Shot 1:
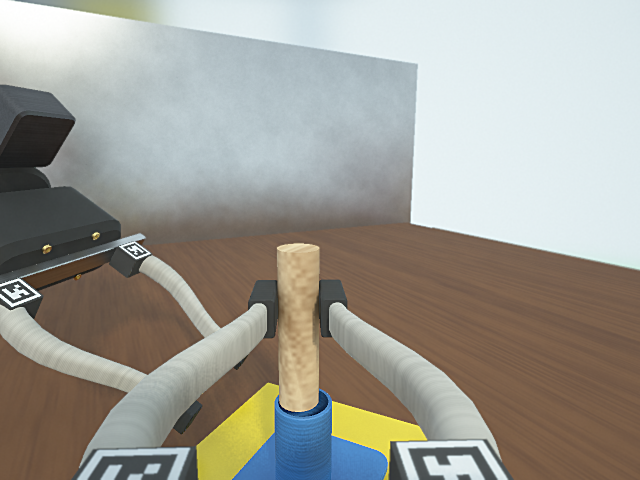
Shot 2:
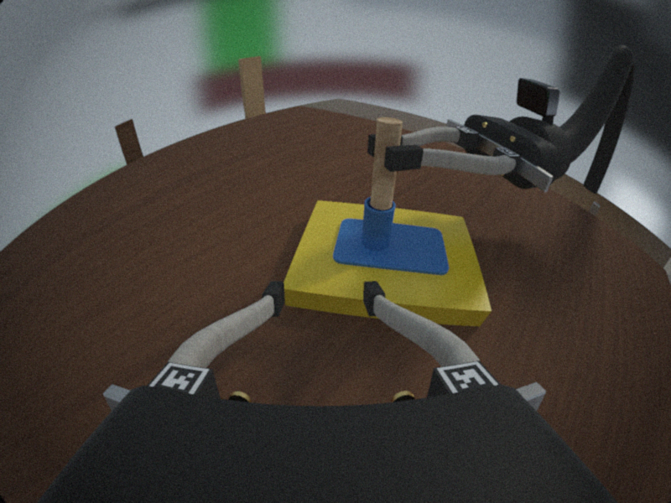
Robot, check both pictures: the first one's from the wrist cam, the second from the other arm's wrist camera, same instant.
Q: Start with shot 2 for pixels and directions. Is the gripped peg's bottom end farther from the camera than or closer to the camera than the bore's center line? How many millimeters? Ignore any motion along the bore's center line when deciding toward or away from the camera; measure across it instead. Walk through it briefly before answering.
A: Shot 2: bottom at x=381, y=203, bore at x=380, y=203
Shot 1: bottom at x=299, y=399, bore at x=303, y=401
Let g be the gap along the axis, d the offset away from shot 2's camera, and s the offset to the right in shot 2
s ≈ 0.9 mm
In shot 2 it looks -0.3 mm out along the axis: 0.85 g + 0.53 d = -0.3
In shot 1 it looks -1.8 mm across the axis (right is positive): 0.87 d - 0.5 s = -1.8
Solving: g = 0.6 mm, d = -1.6 mm
=> closer, 1.6 mm

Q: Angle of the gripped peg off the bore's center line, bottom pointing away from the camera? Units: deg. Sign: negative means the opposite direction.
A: 0
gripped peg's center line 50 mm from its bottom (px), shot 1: x=298, y=283
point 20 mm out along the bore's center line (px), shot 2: x=382, y=180
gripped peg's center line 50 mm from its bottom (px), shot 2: x=387, y=140
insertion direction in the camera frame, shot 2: [0.00, 0.74, 0.68]
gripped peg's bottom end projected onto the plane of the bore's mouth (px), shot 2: x=381, y=204
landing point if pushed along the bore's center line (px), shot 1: x=299, y=401

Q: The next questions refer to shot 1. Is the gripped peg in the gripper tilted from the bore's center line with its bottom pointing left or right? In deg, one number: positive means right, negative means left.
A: 0

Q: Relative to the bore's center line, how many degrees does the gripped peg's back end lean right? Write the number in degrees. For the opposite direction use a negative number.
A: 0
